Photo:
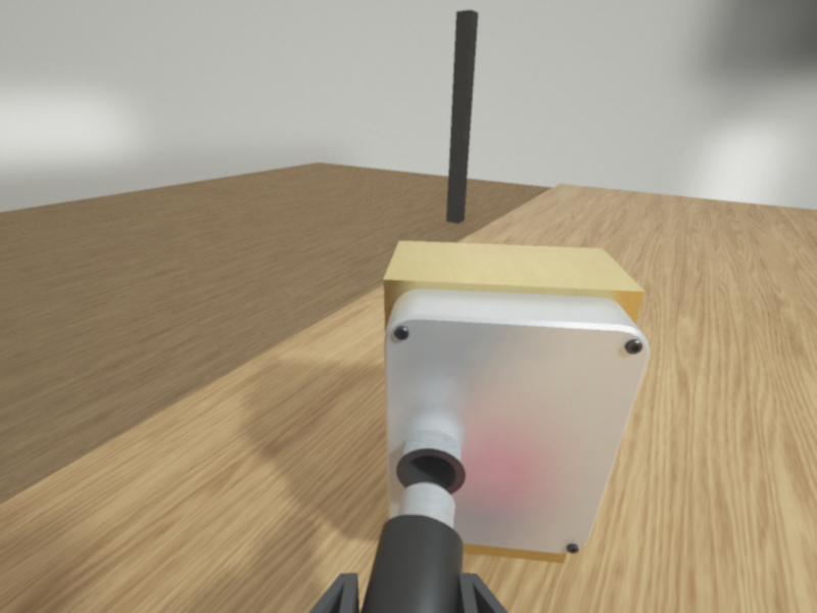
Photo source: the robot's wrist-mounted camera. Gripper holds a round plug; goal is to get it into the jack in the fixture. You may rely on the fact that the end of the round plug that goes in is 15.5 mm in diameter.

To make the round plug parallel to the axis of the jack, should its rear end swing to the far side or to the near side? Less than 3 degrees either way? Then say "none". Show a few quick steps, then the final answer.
Tip at [429, 494]
20 mm back along its center line: [417, 564]
If it were straight, that would be at [424, 563]
The difference has a component of 2.0 px to the far side
At about 2.39 px/mm, that's 2.0 / 2.39 = 0.8 mm
Its rear end leans asin(0.8 / 20) = 2° that way, so its tip points to the near side
Answer: none
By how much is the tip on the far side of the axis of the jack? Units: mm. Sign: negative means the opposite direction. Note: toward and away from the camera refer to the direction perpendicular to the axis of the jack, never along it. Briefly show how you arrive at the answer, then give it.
Tip at [429, 494], jack at [430, 473]
Gap along the axis ≈ 7.5 mm
Pushed straight in, it lands at [430, 473]
Its miss has a component of 0.1 px to the far side
Scale that way ≈ 2.26 px/mm
Offset = 0.1 / 2.26 = 0.0 mm
Answer: 0.0
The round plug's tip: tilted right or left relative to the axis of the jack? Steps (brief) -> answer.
Tip at [429, 494]
20 mm back along its center line: [417, 564]
If it were straight, that would be at [424, 563]
The difference has a component of 6.3 px left
At about 3.99 px/mm, that's 6.3 / 3.99 = 1.6 mm
Its rear end leans asin(1.6 / 20) = 5° that way, so its tip points right
Answer: right
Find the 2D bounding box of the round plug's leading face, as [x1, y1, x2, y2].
[411, 482, 447, 506]
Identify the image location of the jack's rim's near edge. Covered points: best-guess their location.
[431, 455]
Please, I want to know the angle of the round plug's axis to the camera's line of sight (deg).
54 degrees
